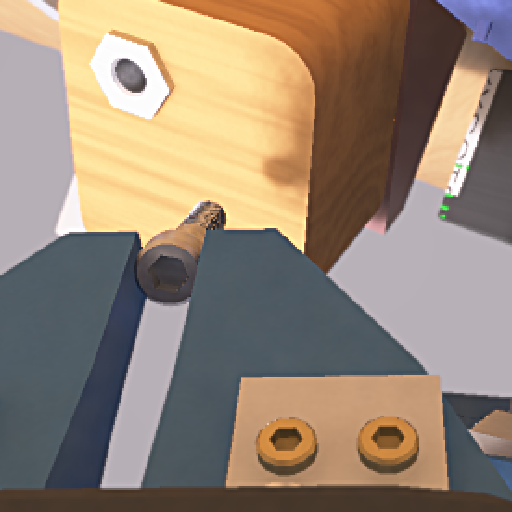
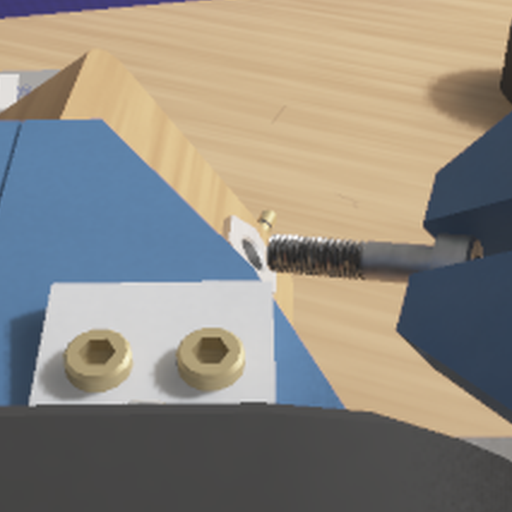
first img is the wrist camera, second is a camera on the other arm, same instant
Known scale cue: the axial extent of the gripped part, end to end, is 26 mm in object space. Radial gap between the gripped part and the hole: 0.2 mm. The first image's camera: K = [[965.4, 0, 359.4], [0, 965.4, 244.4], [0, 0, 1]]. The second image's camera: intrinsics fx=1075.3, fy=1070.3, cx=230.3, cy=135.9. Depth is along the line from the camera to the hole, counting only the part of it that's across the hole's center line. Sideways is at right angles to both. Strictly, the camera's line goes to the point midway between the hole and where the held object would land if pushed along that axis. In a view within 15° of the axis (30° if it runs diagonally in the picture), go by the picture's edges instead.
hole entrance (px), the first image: [128, 77]
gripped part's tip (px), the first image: [209, 218]
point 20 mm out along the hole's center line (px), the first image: [34, 143]
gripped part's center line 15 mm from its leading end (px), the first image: [187, 247]
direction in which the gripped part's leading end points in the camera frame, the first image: [0.02, -0.26, 0.97]
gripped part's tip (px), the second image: [272, 253]
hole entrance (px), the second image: [253, 253]
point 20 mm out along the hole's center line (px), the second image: [366, 188]
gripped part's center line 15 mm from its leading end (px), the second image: [387, 262]
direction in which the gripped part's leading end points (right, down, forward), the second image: [-0.90, -0.03, 0.43]
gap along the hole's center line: 11.0 mm
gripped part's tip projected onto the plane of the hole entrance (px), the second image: [204, 292]
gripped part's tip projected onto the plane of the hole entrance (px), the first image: [250, 177]
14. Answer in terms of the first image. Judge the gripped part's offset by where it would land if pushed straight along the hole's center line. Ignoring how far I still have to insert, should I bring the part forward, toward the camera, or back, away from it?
I should bring it back.
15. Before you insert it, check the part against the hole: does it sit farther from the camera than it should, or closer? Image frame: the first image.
Closer
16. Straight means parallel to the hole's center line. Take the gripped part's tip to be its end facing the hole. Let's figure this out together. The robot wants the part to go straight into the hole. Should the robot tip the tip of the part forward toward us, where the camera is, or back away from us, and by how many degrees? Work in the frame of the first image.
Forward toward us, 32 degrees.
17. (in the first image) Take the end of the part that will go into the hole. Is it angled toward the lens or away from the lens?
Away from the lens
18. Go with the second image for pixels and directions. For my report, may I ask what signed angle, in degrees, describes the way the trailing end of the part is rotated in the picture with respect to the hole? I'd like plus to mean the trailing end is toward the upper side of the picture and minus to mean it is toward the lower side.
-31°
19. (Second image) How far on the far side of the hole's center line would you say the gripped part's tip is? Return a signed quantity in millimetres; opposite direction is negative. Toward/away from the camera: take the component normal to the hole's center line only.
-22.2
